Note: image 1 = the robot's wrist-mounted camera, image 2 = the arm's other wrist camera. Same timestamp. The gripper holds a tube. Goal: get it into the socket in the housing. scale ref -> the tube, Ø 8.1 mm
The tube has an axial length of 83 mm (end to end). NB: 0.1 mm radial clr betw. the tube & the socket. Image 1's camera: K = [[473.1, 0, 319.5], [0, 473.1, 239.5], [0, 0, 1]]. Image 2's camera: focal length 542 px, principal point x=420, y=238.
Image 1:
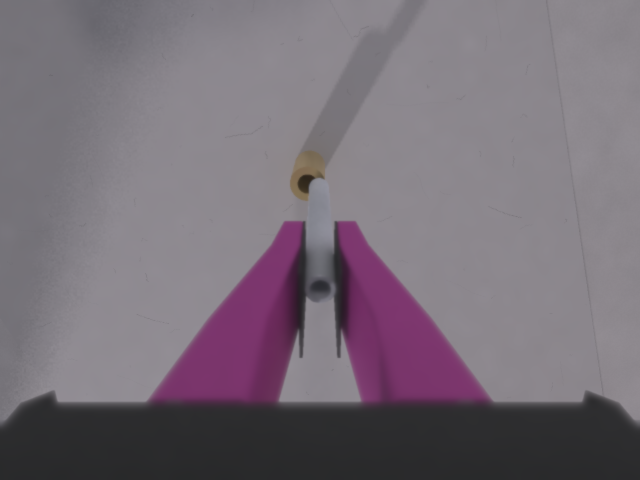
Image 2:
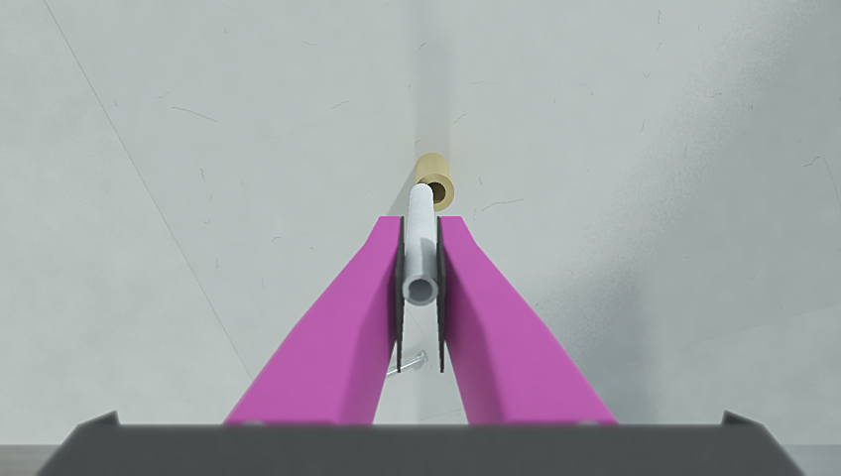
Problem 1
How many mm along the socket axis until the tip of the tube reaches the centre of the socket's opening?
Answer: 3.4 mm

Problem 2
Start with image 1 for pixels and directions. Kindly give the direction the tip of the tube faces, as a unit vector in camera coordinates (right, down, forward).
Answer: [-0.01, -0.41, 0.91]

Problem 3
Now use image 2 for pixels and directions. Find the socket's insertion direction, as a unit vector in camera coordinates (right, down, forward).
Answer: [-0.01, -0.37, 0.93]

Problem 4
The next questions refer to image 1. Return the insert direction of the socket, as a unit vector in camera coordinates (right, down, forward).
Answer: [0.01, -0.37, 0.93]

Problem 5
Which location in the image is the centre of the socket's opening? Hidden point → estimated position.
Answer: x=307, y=184

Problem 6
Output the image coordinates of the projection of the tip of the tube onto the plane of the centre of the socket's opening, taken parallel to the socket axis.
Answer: x=319, y=185

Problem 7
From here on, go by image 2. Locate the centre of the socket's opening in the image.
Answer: x=434, y=193

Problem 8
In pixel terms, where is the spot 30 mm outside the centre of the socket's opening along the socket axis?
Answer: x=437, y=220

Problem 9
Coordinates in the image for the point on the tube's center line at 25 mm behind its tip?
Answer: x=421, y=214

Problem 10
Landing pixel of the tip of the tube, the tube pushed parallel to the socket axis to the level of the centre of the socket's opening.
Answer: x=421, y=191

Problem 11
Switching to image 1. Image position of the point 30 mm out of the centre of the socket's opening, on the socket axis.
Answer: x=304, y=205

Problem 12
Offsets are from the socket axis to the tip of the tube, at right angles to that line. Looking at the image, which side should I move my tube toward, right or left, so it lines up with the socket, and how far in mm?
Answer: Left, 4.9 mm

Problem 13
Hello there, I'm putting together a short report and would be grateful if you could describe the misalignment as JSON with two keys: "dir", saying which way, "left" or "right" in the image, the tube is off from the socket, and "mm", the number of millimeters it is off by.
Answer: {"dir": "right", "mm": 4.9}

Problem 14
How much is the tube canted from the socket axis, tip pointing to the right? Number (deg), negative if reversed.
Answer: -1

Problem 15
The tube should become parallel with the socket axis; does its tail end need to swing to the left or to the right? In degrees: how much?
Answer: Left, 1°

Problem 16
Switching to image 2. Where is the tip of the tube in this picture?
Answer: x=421, y=194

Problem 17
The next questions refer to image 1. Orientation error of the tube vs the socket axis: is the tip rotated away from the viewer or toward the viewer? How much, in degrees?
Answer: Toward, 2°

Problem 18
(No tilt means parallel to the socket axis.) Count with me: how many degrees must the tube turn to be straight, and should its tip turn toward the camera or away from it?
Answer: 2 degrees, away from the camera.

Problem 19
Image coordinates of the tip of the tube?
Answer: x=319, y=187

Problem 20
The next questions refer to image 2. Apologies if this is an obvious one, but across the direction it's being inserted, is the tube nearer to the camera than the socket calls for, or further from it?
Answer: nearer
